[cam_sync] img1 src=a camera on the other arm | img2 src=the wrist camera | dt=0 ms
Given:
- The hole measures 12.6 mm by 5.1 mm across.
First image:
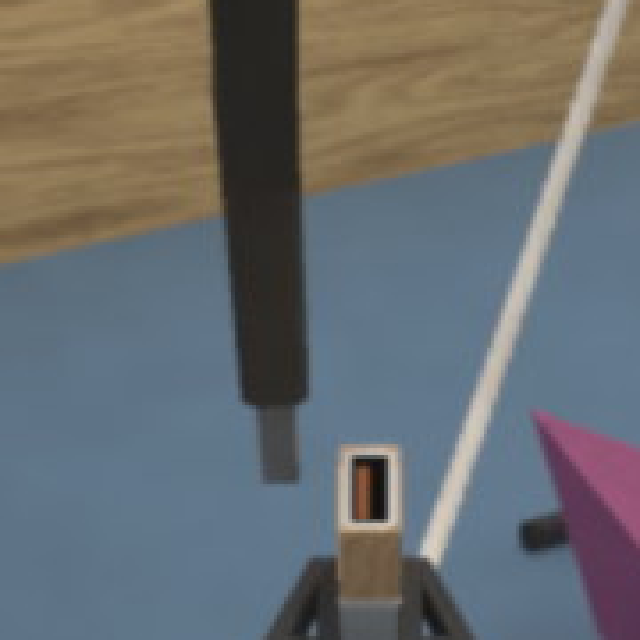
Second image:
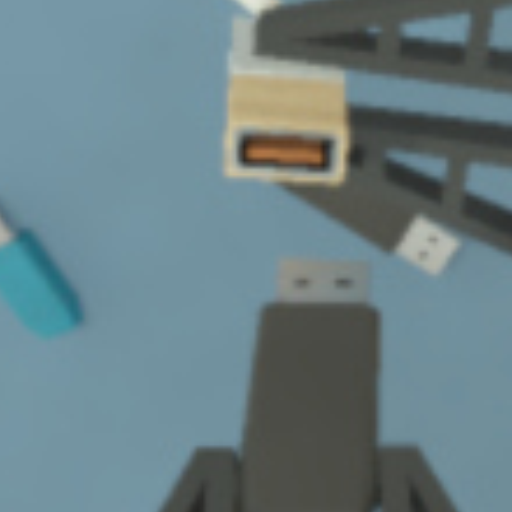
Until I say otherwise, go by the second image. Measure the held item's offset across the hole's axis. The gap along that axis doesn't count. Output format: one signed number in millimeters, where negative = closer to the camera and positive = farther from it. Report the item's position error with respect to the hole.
11

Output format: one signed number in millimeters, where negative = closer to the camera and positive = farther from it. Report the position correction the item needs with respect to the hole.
-11

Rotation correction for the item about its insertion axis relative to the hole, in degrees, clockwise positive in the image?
+5

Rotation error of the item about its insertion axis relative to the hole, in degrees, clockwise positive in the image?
-5

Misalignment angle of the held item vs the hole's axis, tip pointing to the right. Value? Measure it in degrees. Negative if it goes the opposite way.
4

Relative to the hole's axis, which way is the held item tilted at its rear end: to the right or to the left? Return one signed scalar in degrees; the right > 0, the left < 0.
-4
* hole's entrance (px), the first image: (369, 488)
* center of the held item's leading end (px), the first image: (279, 452)
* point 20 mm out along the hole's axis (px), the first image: (369, 365)
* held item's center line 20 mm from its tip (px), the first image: (269, 306)
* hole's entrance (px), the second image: (285, 152)
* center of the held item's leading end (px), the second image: (324, 273)
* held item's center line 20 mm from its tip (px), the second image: (317, 363)
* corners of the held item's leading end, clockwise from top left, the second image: (279, 257), (370, 259), (370, 288), (279, 286)
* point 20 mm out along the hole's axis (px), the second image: (285, 234)
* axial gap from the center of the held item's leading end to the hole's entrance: 12 mm
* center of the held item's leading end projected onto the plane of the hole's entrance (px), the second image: (323, 225)
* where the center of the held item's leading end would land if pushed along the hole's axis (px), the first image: (284, 520)

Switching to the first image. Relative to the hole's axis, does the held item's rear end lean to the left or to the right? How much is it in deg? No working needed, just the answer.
0 degrees

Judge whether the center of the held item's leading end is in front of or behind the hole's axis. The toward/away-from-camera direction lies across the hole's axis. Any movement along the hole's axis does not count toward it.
in front
